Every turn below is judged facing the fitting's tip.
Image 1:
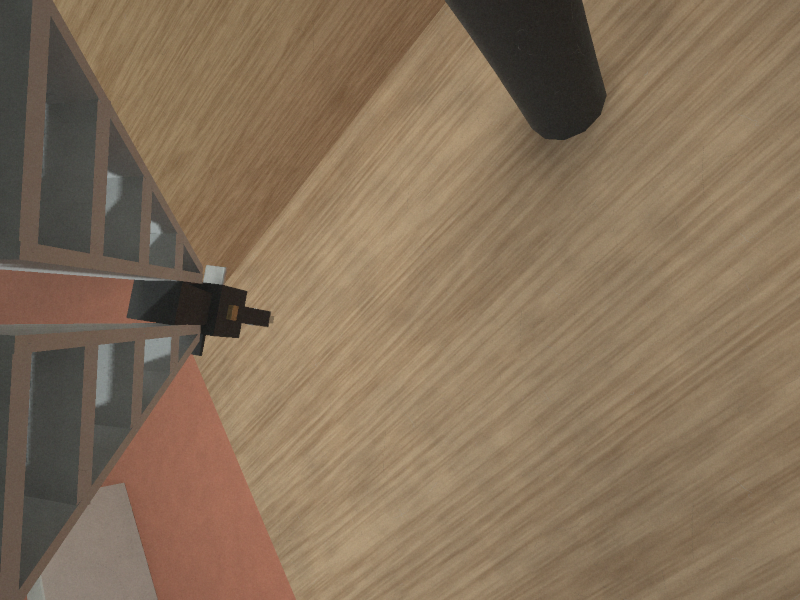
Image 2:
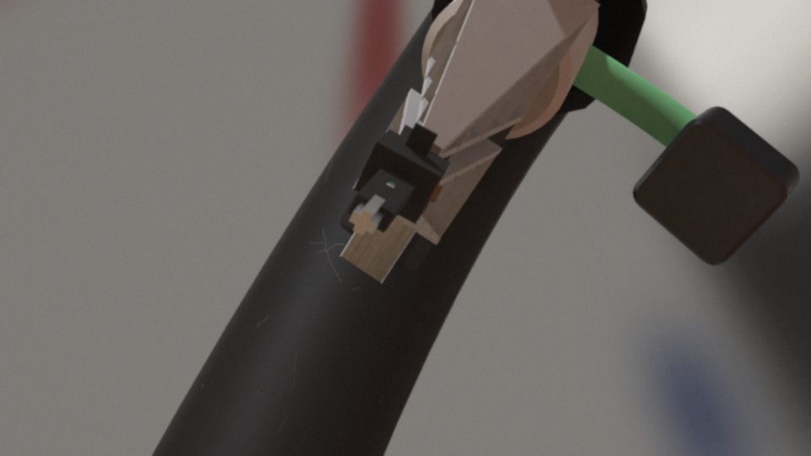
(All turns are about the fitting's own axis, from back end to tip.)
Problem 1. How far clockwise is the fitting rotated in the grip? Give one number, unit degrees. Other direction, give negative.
-5
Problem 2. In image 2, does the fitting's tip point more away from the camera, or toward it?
toward
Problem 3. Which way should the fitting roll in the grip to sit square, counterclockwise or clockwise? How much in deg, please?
5° clockwise
